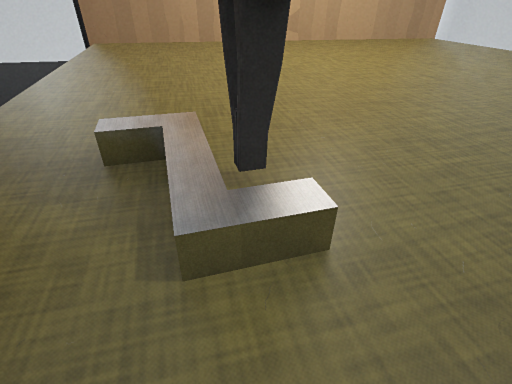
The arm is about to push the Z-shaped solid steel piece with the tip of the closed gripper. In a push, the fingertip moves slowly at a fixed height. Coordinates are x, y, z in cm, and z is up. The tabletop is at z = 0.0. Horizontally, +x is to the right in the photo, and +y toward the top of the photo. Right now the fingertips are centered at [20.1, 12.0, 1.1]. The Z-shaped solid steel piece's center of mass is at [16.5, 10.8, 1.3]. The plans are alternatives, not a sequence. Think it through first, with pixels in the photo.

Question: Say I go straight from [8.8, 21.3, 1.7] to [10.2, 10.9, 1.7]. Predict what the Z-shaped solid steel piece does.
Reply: Center of mass: [190, 171]
Path: [126, 109] to [87, 163]
Looking along the push, its line passes 6.2 cm right of the center of mass.
Pushing on the right turns it counterclockwise.
Answer: It slides, and turns counterclockwise by about 25° (seen from above).

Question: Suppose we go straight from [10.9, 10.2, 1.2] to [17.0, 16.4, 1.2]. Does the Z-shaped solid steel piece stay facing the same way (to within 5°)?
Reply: Center of mass: [190, 171]
Path: [95, 175] to [210, 136]
Looking along the push, its line passes 3.6 cm left of the center of mass.
Pushing on the left turns it clockwise.
Answer: No.
